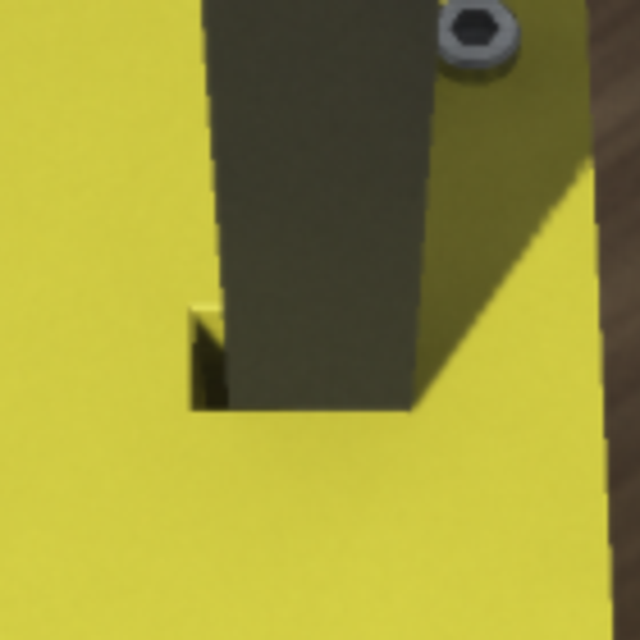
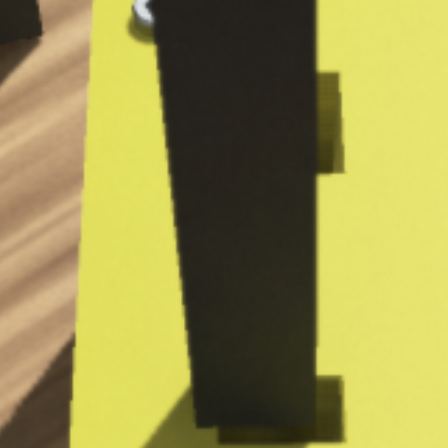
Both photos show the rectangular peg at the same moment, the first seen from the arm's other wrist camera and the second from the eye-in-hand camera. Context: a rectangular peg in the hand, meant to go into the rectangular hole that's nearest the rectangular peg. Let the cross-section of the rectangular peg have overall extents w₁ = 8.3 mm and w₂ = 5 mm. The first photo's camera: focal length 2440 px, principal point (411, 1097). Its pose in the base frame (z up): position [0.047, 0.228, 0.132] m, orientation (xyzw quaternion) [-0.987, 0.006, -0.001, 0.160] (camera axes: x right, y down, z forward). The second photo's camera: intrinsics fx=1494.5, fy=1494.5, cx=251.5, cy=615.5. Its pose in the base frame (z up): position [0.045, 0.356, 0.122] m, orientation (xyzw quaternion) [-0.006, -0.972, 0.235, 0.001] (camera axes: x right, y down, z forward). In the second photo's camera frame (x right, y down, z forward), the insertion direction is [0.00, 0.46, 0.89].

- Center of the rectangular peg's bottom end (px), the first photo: (321, 361)
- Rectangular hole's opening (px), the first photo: (286, 357)
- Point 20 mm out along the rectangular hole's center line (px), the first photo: (261, 41)
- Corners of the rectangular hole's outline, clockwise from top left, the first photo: (193, 308), (380, 306), (381, 406), (191, 408)
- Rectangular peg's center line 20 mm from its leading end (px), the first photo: (321, 80)
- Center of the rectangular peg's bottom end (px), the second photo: (256, 398)
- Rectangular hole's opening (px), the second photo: (279, 409)
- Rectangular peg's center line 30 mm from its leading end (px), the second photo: (237, 26)
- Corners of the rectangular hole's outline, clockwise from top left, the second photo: (217, 378), (340, 377), (343, 441), (217, 442)
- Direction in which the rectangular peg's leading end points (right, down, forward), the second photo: [0.04, 0.53, 0.85]
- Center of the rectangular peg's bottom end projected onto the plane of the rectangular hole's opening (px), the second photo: (256, 402)
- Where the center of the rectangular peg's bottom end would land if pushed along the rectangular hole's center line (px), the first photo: (321, 367)
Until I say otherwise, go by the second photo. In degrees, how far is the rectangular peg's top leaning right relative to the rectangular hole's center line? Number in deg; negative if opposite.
-2
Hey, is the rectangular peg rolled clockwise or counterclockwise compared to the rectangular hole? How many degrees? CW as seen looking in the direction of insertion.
Clockwise, 1 deg
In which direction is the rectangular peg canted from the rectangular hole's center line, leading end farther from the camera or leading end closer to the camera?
Closer
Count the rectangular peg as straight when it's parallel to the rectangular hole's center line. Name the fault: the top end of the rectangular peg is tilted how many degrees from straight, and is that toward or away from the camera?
5 degrees away from the camera
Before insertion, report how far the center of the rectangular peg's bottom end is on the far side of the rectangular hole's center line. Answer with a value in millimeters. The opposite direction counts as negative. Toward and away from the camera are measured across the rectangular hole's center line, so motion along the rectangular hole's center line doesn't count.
0.6
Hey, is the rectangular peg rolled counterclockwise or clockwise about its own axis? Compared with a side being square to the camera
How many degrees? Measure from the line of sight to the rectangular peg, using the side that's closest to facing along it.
Clockwise, 2 deg
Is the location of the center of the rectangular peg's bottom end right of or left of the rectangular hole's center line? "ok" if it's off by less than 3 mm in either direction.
ok
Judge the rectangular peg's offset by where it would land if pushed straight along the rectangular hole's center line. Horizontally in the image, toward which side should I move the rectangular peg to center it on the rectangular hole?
The right.
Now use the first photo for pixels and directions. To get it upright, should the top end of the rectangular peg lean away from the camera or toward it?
away
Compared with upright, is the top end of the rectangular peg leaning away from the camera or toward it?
toward
